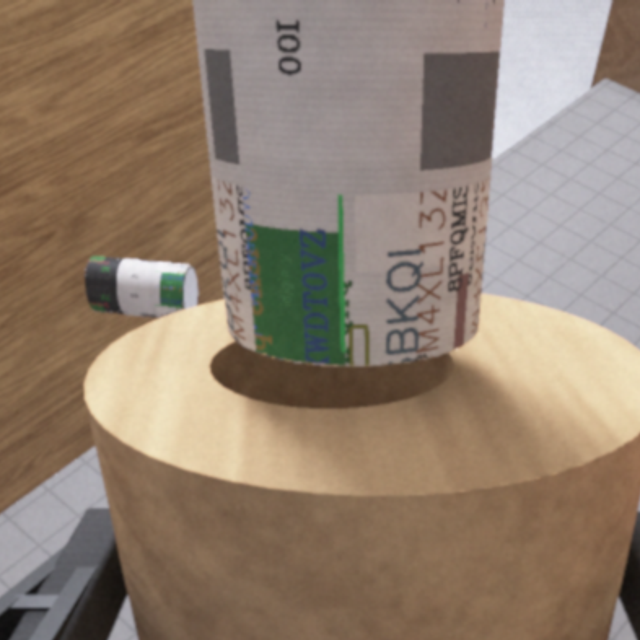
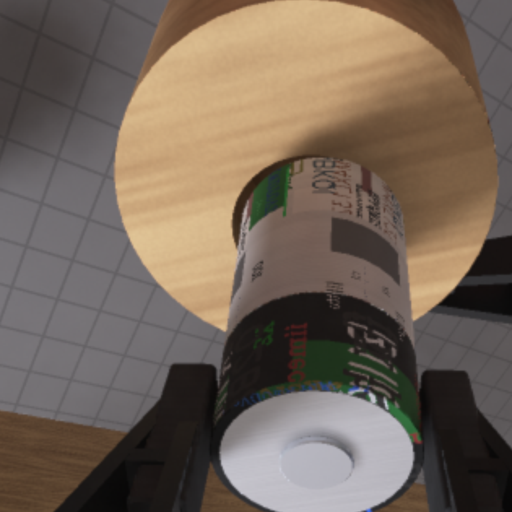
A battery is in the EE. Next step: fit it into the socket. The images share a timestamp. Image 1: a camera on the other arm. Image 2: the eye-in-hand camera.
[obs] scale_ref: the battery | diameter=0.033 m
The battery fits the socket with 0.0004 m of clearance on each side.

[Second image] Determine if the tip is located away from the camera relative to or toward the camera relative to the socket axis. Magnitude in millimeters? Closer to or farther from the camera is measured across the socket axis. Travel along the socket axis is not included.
3.5 mm toward
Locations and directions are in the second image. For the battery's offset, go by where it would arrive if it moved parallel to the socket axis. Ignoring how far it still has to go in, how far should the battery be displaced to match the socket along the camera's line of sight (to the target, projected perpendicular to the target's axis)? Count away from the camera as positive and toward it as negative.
+3.5 mm
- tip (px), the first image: (353,324)
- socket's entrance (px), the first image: (332,360)
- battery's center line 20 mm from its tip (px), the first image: (351,153)
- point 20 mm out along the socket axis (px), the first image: (328,203)
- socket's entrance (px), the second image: (311,230)
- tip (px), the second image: (322,232)
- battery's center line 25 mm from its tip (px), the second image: (320,311)
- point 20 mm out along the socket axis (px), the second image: (309,289)
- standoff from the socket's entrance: 6.0 mm
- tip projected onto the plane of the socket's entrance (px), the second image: (323,216)
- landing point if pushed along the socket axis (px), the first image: (354,368)
